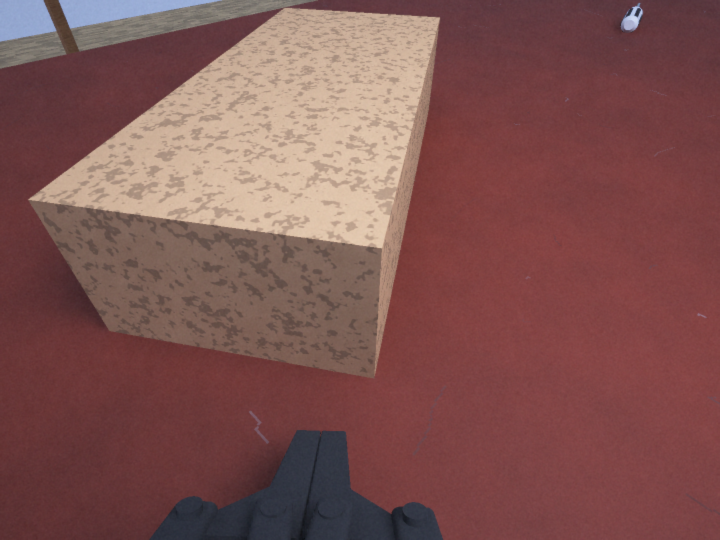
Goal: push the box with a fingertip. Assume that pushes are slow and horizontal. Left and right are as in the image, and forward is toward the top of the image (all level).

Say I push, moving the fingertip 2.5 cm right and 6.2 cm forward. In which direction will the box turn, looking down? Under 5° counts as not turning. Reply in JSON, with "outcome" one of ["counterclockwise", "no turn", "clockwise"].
{"outcome": "counterclockwise"}
